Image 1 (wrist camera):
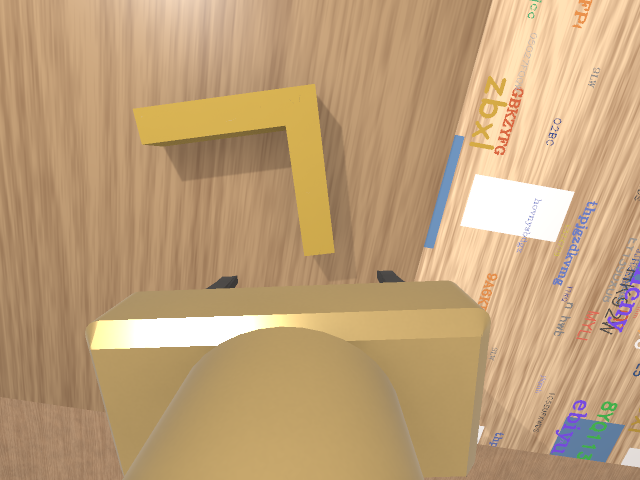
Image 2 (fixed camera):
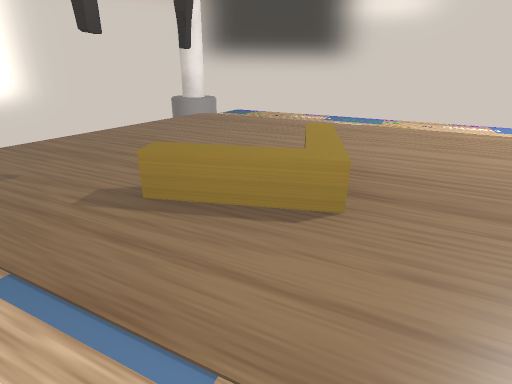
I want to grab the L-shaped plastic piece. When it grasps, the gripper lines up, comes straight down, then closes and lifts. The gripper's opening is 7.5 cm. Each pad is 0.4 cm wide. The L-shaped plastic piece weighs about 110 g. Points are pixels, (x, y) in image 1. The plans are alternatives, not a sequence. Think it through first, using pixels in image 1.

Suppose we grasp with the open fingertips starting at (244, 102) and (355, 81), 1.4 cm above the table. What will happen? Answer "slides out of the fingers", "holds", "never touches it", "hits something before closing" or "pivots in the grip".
Way in: a finger hits the L-shaped plastic piece at (239, 102).
Answer: hits something before closing

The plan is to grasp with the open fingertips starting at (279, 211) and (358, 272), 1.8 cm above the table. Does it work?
Way in: clear.
The fingers overlap it by 1.0 cm from their tips.
They meet a corner or a slope.
That's too steep for friction to hold.
Answer: No

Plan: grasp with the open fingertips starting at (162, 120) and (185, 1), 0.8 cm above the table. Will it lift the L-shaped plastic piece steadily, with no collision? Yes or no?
Way in: a finger hits the L-shaped plastic piece at (149, 117).
Answer: No
